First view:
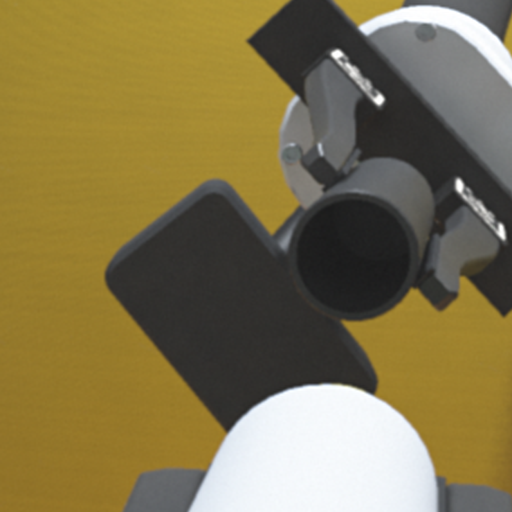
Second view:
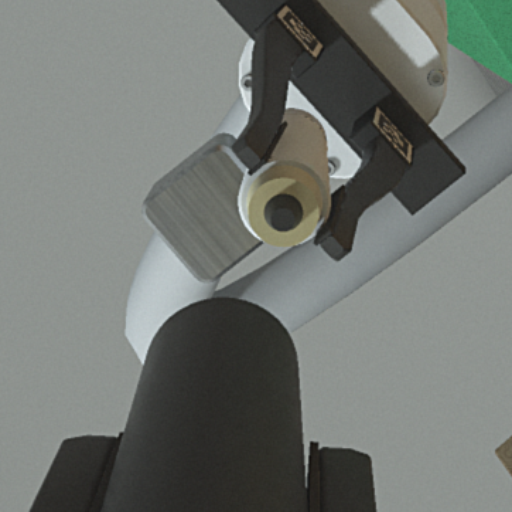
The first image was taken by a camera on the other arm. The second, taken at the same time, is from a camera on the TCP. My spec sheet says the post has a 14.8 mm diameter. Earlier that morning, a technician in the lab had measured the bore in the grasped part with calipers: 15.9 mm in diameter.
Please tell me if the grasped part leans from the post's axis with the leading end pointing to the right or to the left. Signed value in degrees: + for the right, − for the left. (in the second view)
-2.6
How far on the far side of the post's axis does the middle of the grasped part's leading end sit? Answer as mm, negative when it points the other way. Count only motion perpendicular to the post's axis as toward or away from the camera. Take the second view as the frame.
2.7
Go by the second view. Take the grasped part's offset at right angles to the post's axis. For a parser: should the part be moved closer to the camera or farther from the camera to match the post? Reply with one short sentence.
It should be moved closer to the camera.
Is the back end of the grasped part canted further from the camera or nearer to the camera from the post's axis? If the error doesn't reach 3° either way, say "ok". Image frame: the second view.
ok
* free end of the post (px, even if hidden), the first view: [335, 441]
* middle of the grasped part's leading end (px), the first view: [353, 256]
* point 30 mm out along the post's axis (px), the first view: [354, 353]
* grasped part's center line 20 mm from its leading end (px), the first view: [367, 234]
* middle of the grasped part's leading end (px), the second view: [222, 368]
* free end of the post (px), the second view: [282, 220]
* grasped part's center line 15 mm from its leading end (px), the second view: [215, 431]
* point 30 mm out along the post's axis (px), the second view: [276, 272]
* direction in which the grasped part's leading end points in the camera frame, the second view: [-0.10, -0.18, 0.98]
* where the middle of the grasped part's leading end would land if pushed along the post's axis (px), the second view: [252, 230]
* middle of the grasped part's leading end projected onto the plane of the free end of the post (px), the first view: [313, 381]
